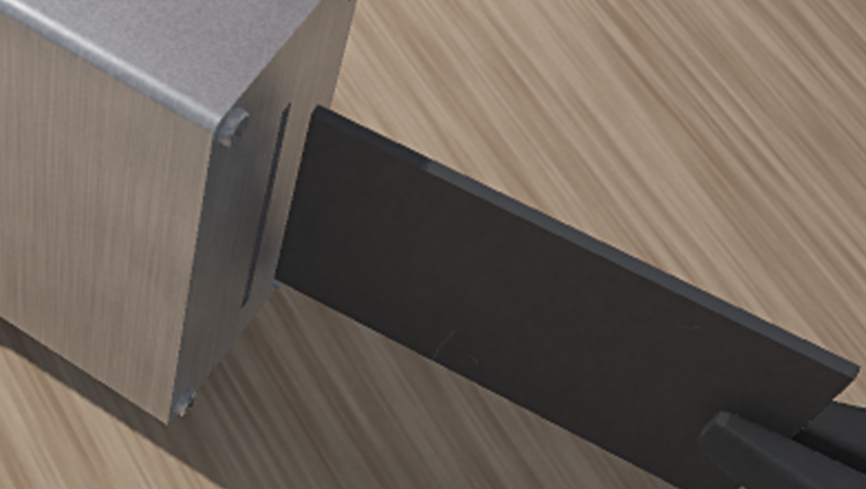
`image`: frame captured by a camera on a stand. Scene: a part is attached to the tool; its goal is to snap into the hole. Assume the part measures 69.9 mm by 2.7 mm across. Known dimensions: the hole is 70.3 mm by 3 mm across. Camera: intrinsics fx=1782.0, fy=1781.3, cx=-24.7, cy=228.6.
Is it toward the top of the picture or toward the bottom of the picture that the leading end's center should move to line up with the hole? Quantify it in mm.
5.4 mm down
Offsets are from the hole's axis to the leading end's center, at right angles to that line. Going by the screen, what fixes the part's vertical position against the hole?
Bring it lower
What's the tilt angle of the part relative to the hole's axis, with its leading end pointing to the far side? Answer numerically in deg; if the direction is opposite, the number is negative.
-4
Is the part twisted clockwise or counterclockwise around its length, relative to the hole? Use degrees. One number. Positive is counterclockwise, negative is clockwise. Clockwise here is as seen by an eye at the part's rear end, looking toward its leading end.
6
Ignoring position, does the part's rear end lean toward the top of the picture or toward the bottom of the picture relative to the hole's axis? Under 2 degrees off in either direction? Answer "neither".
Up
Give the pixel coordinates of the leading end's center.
(293, 198)
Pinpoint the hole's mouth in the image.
(264, 214)
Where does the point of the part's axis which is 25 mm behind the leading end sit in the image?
(410, 257)
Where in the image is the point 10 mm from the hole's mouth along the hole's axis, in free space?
(308, 240)
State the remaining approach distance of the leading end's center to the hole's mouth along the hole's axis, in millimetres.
2.8 mm
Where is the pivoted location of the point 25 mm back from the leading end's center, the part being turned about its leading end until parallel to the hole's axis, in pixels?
(406, 264)
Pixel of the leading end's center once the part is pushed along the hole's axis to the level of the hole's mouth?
(281, 191)
